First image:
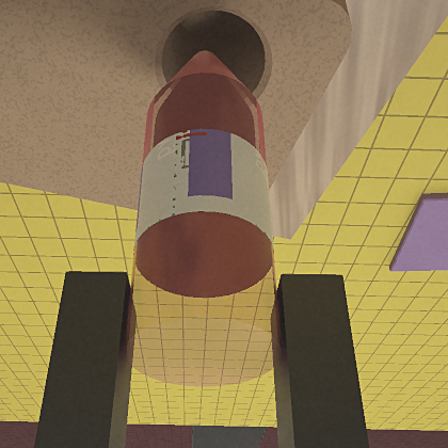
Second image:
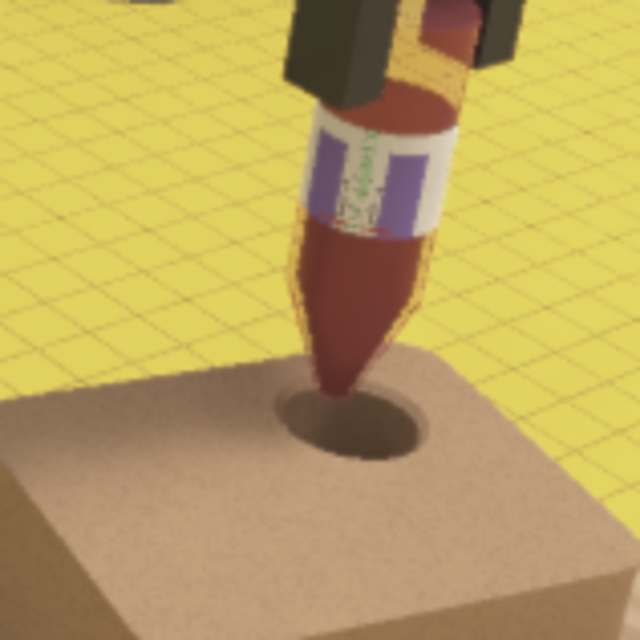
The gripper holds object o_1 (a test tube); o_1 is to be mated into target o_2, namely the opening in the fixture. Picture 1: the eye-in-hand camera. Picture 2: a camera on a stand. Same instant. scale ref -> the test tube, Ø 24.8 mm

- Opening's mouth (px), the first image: (213, 68)
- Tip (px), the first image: (204, 63)
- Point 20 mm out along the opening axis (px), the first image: (213, 123)
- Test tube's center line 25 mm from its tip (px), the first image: (204, 136)
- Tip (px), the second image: (333, 393)
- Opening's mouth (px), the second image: (352, 416)
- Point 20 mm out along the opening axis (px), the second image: (370, 321)
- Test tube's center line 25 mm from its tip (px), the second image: (356, 271)
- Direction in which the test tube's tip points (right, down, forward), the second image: [-0.12, 0.89, 0.43]
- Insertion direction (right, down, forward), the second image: [-0.11, 0.89, 0.44]
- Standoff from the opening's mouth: 3.7 mm
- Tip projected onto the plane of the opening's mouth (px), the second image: (329, 410)
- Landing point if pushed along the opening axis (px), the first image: (205, 54)

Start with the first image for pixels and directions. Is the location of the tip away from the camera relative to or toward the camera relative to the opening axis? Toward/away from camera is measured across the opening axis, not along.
Toward

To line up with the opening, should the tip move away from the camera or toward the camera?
Away

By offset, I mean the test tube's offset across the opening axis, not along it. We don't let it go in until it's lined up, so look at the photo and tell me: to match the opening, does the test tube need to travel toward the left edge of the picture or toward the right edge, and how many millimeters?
Toward the right edge, 2.0 mm

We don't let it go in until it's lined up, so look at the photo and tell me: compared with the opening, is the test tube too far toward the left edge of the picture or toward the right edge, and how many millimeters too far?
Toward the left edge, 2.0 mm

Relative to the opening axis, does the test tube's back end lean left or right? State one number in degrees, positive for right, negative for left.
0

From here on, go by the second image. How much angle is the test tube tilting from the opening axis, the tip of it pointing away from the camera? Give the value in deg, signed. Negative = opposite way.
0
